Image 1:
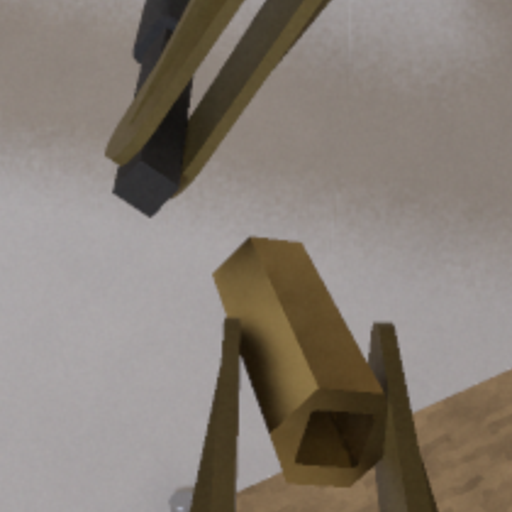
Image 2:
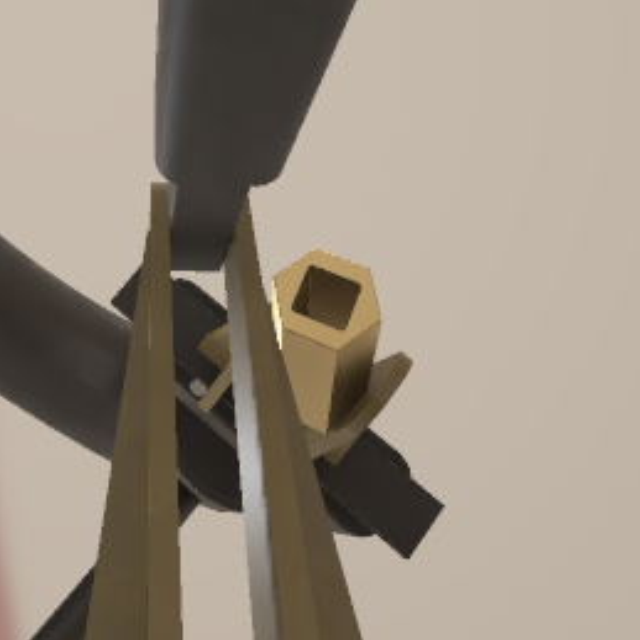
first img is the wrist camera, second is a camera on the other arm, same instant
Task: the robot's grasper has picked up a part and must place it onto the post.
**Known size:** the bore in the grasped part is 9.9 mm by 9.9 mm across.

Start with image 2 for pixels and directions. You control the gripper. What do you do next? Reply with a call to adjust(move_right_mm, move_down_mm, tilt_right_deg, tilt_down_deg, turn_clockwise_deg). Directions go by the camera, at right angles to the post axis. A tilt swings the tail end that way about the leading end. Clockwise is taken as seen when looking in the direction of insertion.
adjust(-23.8, -7.0, -5, -14, 25)
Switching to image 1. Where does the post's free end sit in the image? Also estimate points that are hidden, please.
(145, 189)
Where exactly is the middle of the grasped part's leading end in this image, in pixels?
(263, 279)
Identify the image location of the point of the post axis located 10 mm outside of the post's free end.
(140, 221)
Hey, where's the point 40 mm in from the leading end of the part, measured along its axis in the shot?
(327, 422)
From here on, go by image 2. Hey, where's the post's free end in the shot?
(192, 243)
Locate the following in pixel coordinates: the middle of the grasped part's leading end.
(326, 297)
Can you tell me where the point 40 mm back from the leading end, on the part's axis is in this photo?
(317, 379)
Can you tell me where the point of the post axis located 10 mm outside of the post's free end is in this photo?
(189, 256)
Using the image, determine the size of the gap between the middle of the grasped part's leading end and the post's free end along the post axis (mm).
13 mm
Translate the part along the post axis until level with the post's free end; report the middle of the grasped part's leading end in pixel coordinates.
(339, 282)
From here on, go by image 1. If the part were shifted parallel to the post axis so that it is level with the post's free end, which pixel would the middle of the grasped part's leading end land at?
(263, 237)
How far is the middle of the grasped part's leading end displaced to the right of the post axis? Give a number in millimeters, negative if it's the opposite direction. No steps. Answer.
+23
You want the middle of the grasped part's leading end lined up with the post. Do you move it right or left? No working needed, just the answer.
Left
